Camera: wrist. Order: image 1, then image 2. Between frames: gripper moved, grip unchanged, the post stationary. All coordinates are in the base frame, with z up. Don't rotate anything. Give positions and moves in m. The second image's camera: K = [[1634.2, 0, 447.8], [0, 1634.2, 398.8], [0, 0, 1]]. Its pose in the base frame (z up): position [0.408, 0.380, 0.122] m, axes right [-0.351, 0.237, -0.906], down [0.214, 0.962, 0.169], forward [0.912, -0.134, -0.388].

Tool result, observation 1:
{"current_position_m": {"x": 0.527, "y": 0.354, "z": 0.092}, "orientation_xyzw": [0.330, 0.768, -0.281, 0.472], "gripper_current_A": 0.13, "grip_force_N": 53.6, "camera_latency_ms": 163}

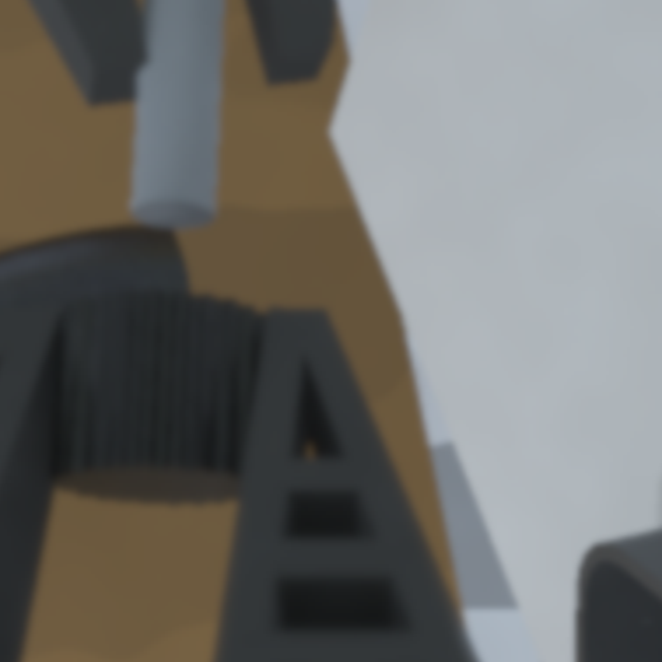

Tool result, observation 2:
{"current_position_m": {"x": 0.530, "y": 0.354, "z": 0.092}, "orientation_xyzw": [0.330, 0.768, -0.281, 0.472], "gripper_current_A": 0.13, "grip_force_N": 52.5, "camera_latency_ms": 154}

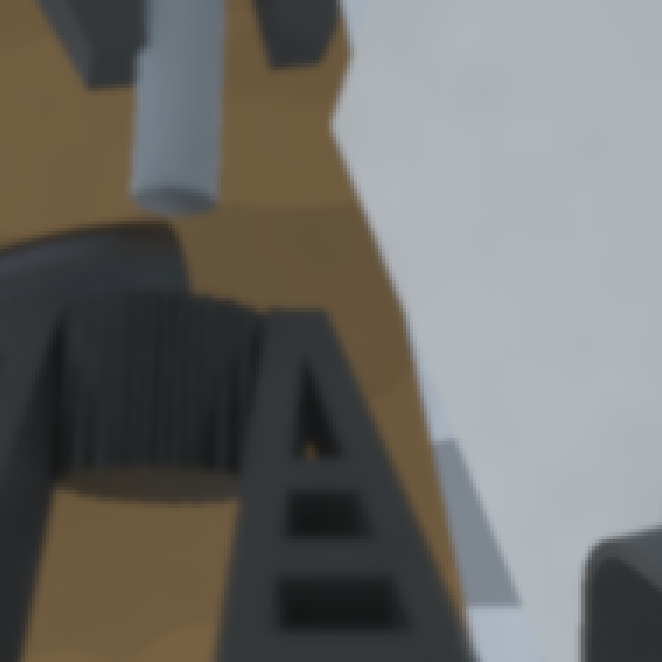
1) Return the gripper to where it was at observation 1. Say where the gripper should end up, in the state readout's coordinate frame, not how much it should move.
{"x": 0.527, "y": 0.354, "z": 0.092}
